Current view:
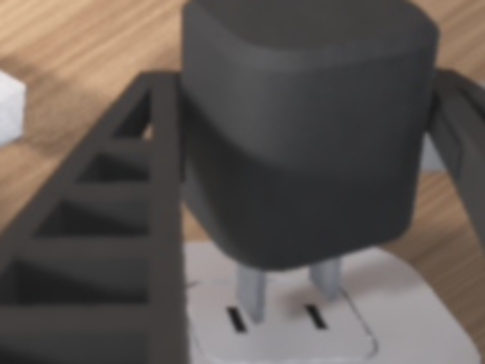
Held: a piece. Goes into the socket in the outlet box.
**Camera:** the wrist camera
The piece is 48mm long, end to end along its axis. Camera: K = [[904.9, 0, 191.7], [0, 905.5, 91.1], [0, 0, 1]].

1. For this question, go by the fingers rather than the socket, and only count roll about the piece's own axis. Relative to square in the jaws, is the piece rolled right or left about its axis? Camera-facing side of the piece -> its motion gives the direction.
right

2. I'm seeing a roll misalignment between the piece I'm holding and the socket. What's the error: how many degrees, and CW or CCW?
12.7° CCW

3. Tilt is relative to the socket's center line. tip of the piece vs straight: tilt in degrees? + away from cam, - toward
+8.1°

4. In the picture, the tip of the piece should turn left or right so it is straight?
left

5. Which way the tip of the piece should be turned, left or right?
It should be turned to the left.

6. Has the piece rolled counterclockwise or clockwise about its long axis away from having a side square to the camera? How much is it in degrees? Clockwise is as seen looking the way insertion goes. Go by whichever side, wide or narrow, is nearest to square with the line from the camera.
counterclockwise, 32.0°

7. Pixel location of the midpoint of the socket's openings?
(276, 318)

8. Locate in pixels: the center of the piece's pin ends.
(286, 301)

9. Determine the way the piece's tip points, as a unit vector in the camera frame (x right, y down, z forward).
[-0.01, 0.89, 0.46]

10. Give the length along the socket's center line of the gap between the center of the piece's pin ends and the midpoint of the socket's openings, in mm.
2.7 mm

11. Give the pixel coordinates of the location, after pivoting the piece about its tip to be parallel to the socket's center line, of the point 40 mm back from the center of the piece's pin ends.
(326, 51)

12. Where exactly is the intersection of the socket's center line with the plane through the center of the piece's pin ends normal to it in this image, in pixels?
(279, 303)

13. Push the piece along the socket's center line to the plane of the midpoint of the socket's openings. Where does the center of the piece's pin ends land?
(284, 316)
